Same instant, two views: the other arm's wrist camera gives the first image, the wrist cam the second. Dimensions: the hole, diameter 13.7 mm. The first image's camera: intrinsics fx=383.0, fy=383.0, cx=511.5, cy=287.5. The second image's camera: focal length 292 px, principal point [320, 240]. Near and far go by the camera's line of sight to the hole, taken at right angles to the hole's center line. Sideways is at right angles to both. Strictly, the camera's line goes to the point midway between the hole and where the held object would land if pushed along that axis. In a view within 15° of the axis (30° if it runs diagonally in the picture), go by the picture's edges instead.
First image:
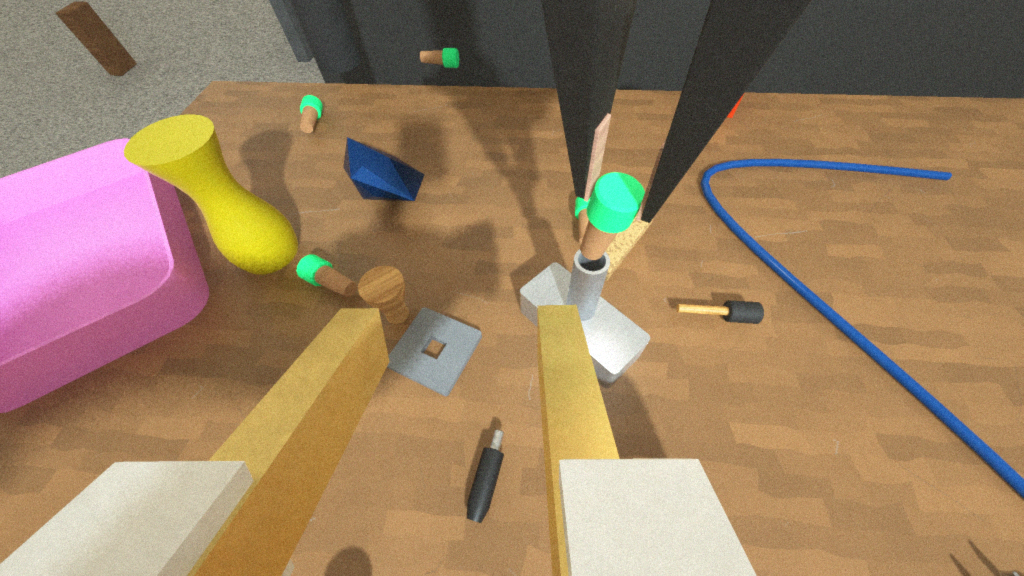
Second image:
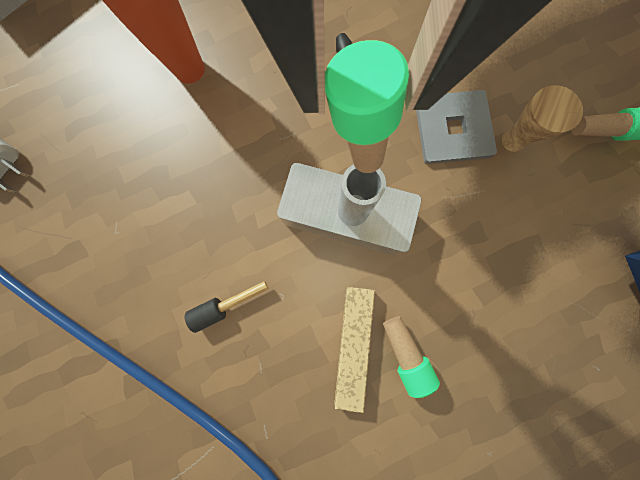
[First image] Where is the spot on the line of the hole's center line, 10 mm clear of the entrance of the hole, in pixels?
[595, 246]
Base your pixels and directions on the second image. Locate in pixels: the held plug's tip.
[368, 158]
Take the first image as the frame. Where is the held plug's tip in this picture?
[591, 249]
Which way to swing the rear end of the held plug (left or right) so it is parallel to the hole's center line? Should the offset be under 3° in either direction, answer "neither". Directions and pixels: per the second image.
right
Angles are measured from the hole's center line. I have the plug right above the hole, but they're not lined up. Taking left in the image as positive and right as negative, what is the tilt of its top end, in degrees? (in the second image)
9°
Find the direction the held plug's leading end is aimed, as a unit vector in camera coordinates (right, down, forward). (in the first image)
[-0.07, 0.44, 0.90]
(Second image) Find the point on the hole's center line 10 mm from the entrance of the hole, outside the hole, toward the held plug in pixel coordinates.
[367, 174]
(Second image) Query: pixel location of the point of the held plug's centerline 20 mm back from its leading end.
[366, 126]
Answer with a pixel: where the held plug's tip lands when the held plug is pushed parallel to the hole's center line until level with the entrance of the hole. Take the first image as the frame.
[587, 266]
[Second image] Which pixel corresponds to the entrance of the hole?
[363, 183]
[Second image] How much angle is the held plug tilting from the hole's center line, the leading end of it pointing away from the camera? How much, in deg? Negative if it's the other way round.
0
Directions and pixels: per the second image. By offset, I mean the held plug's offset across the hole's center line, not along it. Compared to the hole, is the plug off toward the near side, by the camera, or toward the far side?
Toward the far side, 4.4 mm.
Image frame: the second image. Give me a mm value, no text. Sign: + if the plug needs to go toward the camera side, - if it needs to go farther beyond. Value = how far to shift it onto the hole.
4.4
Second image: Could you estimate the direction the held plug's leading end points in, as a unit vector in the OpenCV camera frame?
[0.18, 0.18, 0.97]
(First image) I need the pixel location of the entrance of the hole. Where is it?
[592, 259]
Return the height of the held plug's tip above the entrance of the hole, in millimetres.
12.9
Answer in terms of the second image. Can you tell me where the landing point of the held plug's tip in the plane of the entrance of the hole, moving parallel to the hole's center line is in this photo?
[363, 171]
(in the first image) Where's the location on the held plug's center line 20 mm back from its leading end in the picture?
[604, 223]
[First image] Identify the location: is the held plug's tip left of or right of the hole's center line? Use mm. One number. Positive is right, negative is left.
-1.2
